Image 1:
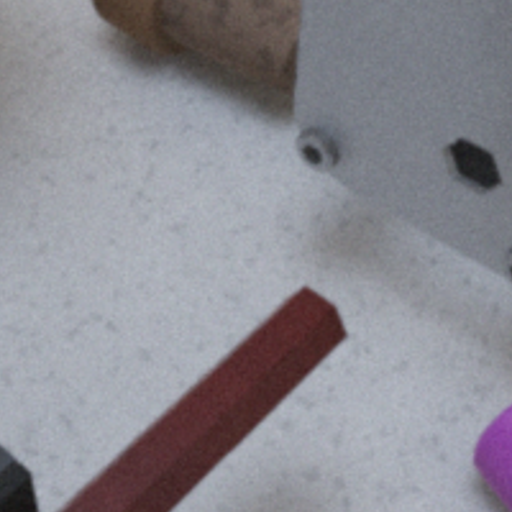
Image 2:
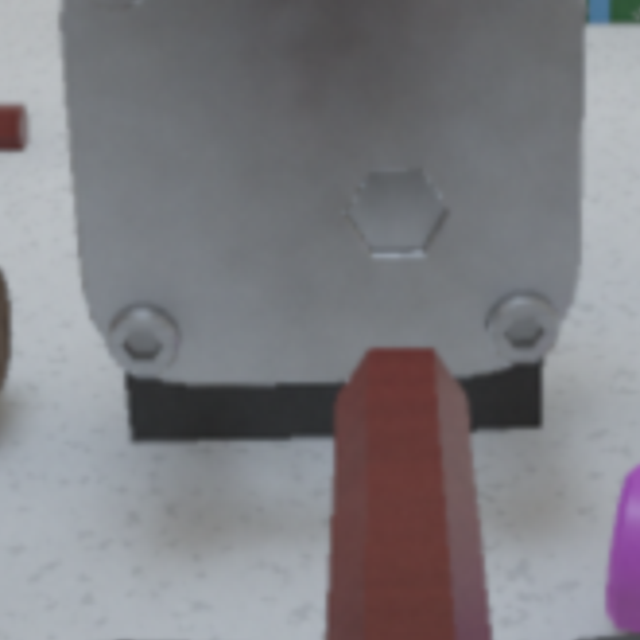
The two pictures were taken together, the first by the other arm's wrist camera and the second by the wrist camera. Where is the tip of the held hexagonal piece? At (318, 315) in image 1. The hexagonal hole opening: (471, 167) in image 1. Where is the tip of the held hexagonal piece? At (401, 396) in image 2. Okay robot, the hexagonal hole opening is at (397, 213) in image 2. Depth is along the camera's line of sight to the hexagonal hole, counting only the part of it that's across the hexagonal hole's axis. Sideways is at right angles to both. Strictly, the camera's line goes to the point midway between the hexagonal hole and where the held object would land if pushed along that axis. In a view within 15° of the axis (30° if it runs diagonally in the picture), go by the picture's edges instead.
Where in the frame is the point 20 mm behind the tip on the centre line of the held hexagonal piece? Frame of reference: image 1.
(203, 425)
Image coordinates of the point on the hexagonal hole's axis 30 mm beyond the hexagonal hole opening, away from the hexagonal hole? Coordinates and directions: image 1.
(338, 309)
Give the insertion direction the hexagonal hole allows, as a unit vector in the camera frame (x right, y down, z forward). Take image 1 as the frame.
[0.58, -0.58, 0.58]
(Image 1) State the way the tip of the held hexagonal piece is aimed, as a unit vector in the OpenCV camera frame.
[0.62, -0.56, 0.56]
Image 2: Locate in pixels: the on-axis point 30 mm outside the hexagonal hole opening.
(422, 375)
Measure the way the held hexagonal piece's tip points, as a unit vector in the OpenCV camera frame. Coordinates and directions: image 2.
[-0.01, -0.21, 0.98]
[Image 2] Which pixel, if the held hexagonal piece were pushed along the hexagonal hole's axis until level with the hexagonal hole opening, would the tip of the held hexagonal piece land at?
(379, 221)
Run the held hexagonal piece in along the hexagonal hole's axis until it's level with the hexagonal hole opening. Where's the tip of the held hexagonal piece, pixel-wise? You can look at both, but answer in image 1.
(460, 165)
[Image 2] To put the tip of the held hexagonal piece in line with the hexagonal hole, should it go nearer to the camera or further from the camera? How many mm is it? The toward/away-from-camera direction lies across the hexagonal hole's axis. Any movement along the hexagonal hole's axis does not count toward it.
0 mm
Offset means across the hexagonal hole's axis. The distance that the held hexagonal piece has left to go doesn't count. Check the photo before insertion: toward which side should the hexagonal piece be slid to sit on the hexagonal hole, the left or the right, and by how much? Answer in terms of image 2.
The right, 2 mm
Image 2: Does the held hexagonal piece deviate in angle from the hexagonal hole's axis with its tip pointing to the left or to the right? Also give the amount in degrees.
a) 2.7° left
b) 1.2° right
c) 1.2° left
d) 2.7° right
d
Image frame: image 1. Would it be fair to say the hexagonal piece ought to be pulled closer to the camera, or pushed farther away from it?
pulled
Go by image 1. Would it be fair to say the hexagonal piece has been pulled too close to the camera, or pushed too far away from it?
pushed
